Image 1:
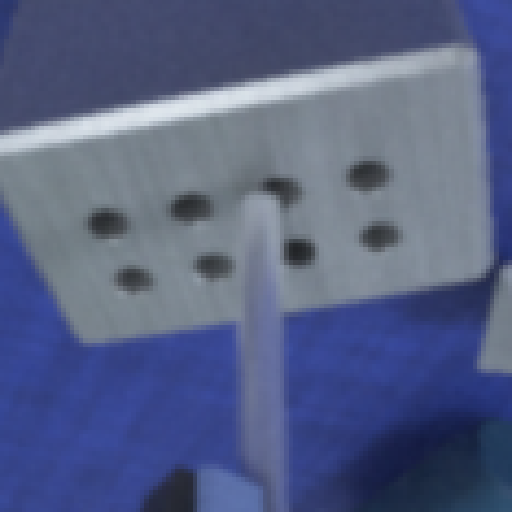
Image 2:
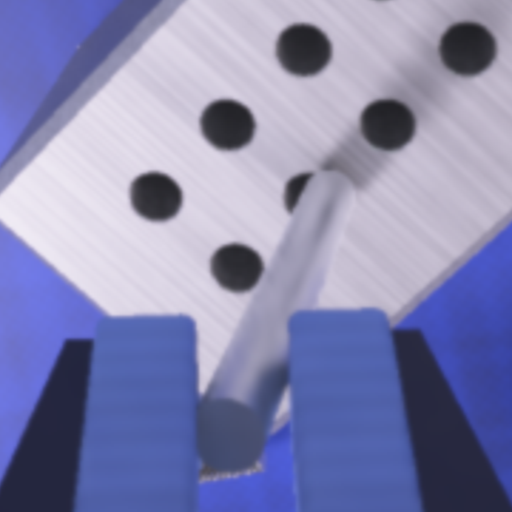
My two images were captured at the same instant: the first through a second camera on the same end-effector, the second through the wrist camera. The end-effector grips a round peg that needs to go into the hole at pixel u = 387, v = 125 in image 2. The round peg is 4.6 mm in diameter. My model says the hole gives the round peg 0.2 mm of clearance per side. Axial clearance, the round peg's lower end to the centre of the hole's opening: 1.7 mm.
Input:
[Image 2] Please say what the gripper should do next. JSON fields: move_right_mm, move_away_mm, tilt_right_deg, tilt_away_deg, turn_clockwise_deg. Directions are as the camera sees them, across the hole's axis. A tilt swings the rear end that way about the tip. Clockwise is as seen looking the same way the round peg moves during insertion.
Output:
{"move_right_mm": 4.3, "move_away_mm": -6.6, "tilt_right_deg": 5, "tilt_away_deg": 9, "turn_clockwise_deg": 0}
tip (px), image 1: (259, 205)
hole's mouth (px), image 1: (192, 210)
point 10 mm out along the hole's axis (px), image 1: (191, 275)
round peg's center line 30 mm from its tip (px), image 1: (262, 457)
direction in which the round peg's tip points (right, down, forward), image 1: [-0.01, -0.77, 0.64]
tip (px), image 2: (330, 195)
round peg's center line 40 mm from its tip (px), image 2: (242, 399)
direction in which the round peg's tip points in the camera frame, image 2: [0.20, -0.10, 0.98]
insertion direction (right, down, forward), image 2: [0.13, -0.25, 0.96]
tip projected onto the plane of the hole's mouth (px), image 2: (331, 186)
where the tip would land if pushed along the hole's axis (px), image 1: (259, 194)
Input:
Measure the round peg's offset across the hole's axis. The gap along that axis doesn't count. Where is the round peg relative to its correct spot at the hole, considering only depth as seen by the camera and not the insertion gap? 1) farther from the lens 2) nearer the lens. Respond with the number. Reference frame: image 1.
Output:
2
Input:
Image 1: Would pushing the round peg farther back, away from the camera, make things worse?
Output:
No
